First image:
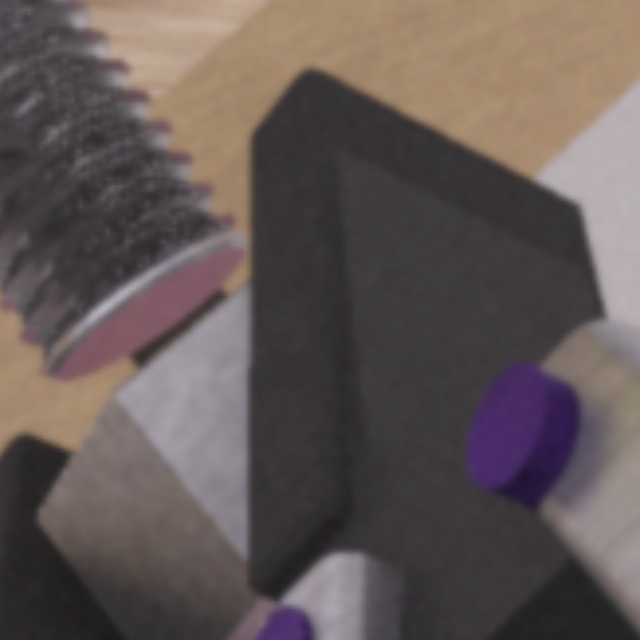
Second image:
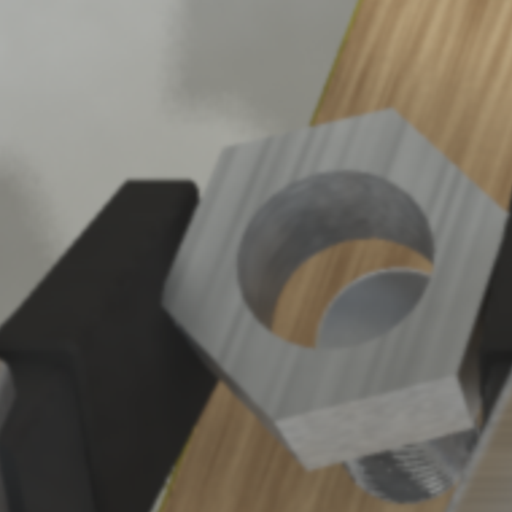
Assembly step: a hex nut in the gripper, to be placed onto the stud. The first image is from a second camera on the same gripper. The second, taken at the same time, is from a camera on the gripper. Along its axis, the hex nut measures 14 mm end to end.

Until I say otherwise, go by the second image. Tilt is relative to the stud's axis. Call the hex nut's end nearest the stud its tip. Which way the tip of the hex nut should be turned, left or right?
It should be turned to the left.
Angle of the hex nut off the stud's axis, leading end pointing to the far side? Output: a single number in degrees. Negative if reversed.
-2
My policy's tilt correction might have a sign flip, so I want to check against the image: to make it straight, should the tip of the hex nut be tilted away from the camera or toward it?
The tip should be tilted away from the camera.
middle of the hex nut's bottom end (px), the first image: (224, 357)
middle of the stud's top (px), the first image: (153, 314)
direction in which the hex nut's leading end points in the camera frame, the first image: [-0.64, -0.69, 0.34]
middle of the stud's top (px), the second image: (397, 340)
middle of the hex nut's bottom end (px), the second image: (362, 320)
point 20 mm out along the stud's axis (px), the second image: (388, 255)
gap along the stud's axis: 5 mm
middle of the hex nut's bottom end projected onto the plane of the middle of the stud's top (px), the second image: (366, 340)
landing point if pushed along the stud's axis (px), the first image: (179, 289)
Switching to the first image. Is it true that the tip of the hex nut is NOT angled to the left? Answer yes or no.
no
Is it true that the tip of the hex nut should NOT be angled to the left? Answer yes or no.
yes
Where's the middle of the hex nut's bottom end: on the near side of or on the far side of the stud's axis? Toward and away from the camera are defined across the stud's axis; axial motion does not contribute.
near side
